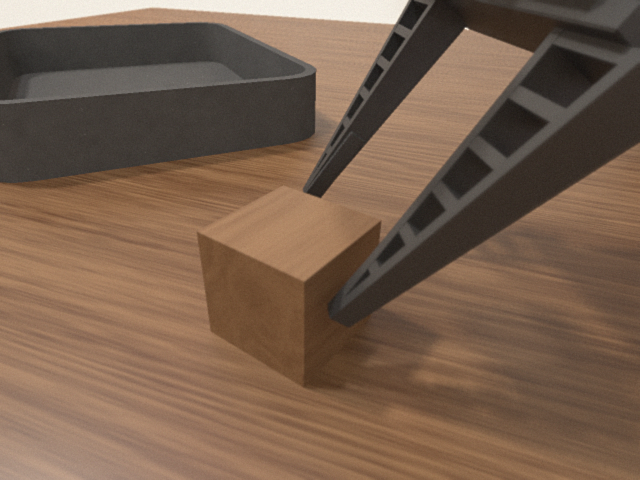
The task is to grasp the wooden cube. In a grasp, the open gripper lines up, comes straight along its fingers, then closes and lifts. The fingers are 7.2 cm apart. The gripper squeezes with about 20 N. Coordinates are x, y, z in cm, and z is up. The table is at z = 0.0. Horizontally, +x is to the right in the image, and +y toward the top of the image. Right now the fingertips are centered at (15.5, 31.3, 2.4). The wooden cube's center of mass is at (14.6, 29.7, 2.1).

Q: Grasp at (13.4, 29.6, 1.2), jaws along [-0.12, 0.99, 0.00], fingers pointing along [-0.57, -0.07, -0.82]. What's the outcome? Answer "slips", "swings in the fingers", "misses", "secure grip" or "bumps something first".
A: secure grip
